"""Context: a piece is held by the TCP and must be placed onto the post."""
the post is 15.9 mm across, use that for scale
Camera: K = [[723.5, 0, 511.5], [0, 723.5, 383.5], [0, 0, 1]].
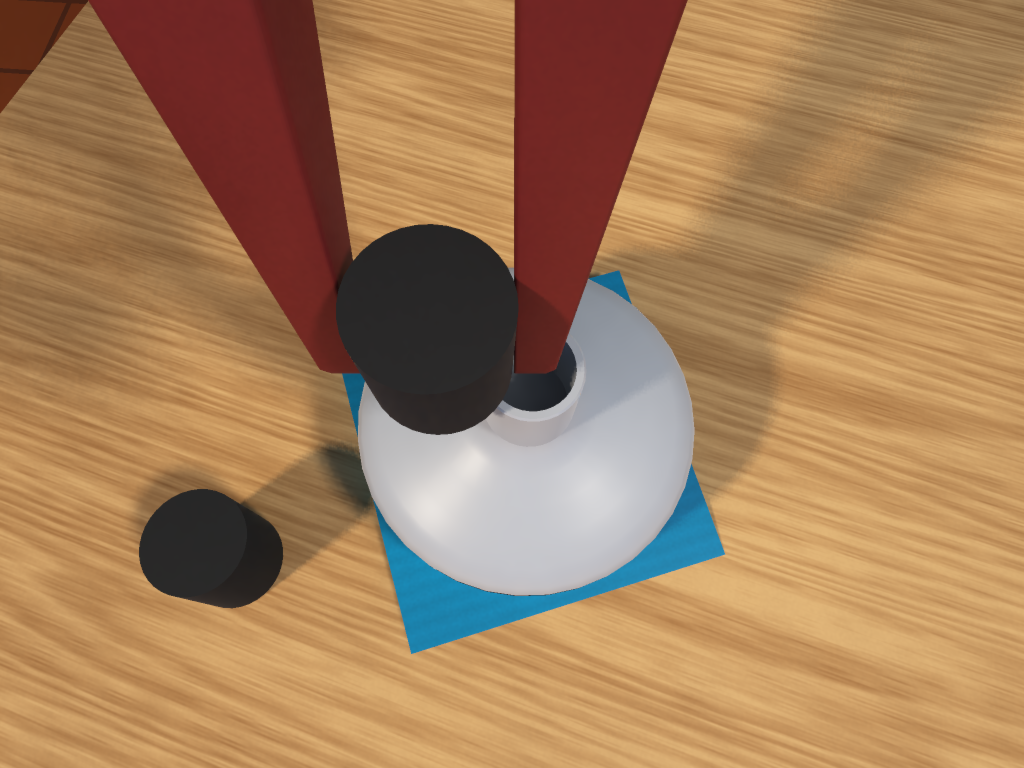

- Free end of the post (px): [532, 368]
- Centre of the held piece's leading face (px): [440, 364]
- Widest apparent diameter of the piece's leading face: 145 px
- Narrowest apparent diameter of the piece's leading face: 137 px
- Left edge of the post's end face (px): [478, 372]
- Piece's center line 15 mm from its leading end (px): [432, 328]
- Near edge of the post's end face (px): [537, 420]
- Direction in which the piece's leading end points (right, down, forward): [-0.03, 0.27, 0.96]
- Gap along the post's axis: 2.9 mm
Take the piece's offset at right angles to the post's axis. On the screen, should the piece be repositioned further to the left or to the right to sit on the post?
It should be repositioned further to the right.
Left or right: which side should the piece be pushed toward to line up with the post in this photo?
right
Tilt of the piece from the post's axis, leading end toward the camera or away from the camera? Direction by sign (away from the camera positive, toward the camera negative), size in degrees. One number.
1
